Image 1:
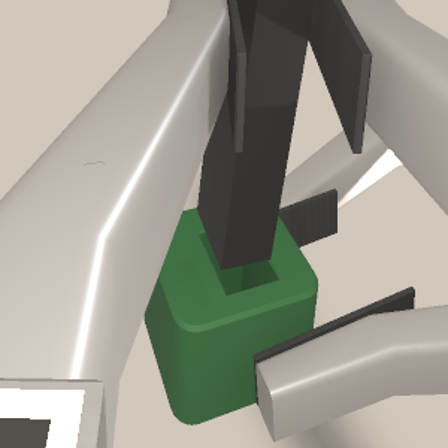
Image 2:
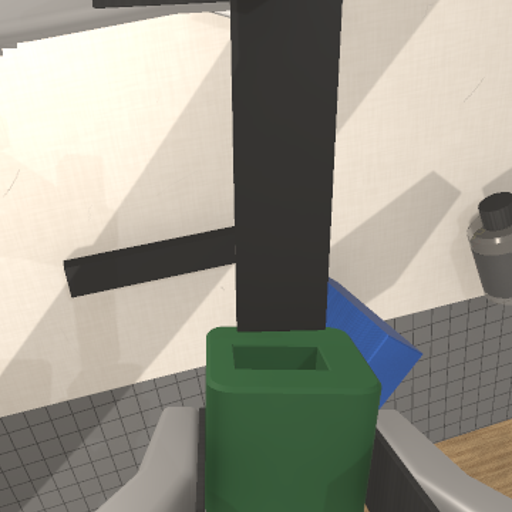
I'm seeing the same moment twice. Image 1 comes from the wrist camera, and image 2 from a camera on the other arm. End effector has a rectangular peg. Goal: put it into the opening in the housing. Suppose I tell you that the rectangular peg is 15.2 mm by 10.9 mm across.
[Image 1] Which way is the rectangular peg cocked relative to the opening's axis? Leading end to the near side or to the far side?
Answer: Far side

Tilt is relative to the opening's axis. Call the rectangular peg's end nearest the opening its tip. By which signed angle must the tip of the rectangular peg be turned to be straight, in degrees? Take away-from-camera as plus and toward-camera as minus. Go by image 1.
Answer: -2°

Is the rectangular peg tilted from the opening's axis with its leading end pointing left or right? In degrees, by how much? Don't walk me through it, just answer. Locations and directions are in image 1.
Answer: 3° left

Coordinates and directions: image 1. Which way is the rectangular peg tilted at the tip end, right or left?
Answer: Left

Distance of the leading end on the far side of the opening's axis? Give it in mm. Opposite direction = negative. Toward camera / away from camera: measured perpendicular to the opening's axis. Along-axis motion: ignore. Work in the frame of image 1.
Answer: -1

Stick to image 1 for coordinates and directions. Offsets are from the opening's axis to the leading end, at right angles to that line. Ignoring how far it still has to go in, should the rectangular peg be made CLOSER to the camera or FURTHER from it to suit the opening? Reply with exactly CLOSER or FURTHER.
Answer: FURTHER

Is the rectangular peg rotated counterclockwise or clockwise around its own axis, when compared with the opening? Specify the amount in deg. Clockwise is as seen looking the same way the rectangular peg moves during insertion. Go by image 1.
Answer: 2° clockwise
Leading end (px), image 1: (232, 235)
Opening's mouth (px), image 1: (237, 254)
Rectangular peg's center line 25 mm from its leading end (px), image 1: (245, 139)
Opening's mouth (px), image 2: (279, 356)
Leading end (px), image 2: (278, 320)
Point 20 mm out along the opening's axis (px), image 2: (286, 246)
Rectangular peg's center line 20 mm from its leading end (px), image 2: (280, 207)
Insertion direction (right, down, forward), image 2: [-0.01, 0.92, 0.39]
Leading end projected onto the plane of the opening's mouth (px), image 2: (276, 352)
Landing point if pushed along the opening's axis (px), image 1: (230, 257)

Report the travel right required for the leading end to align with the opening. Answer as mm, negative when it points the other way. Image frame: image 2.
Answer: 1

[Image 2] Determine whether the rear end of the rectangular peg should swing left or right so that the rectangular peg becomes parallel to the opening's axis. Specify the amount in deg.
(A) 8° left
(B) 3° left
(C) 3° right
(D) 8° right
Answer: C

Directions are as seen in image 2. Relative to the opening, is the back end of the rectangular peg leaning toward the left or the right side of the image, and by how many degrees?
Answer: Toward the left side, 3 degrees
